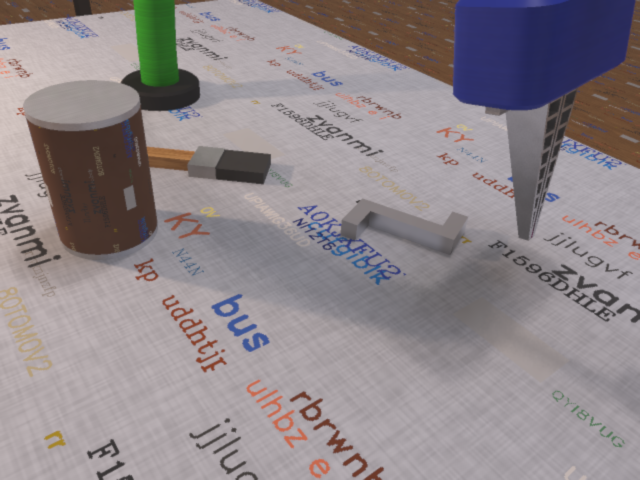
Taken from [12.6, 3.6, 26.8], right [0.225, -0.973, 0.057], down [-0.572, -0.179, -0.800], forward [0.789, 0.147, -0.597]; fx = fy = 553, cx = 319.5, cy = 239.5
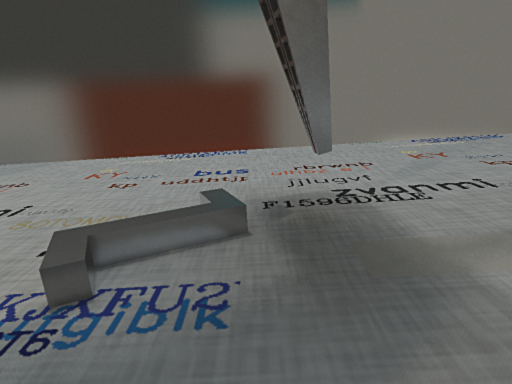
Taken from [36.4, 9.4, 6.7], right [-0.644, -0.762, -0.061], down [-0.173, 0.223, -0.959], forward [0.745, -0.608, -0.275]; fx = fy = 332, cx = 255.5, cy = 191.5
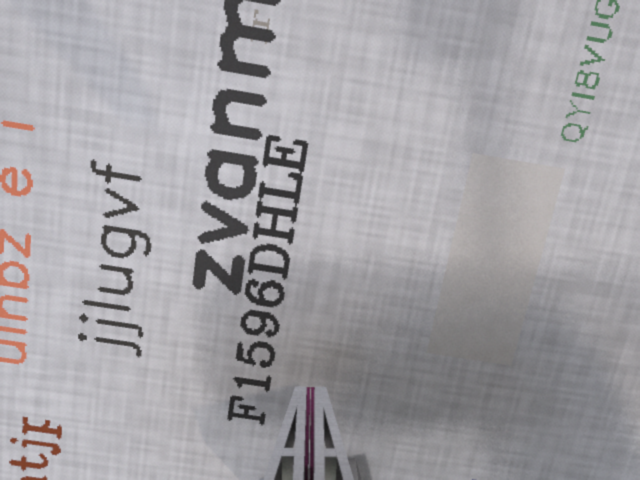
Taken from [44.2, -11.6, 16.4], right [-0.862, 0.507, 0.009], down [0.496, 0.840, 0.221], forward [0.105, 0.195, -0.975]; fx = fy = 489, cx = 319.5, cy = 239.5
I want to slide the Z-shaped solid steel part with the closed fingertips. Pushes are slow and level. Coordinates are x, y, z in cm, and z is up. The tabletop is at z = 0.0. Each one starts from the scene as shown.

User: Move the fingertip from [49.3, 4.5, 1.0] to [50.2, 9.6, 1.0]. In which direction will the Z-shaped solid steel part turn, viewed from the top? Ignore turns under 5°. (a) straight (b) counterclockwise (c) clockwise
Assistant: c

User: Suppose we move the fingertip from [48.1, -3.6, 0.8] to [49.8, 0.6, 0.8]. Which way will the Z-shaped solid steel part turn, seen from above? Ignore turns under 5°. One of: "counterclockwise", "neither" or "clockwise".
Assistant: neither

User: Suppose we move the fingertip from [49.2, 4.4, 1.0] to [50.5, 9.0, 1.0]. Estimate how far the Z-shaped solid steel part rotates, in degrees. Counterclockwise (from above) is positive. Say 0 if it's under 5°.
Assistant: -13

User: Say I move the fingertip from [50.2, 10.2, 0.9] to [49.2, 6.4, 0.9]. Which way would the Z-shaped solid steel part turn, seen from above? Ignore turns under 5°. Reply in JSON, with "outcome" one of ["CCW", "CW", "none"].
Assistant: {"outcome": "CCW"}

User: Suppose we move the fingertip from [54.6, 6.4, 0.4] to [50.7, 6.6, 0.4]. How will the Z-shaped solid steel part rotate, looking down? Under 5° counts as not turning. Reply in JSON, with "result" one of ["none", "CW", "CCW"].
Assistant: {"result": "CCW"}

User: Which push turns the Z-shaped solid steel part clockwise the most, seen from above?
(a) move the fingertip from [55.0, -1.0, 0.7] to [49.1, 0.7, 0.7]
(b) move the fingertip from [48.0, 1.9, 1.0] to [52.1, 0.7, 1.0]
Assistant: (a)

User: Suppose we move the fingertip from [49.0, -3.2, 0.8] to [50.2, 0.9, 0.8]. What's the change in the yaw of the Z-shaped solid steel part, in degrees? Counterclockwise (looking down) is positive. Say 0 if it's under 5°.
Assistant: 0

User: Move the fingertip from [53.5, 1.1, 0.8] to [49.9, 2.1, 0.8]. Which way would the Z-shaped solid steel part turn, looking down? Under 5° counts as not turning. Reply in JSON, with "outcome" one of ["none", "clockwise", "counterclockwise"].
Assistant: {"outcome": "clockwise"}

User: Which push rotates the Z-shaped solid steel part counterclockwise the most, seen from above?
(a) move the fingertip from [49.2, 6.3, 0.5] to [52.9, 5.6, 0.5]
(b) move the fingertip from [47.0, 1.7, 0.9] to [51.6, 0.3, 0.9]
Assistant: (b)

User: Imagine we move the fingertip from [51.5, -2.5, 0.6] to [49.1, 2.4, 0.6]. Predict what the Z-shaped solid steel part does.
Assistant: It slides, and turns clockwise by about 20° (seen from above).
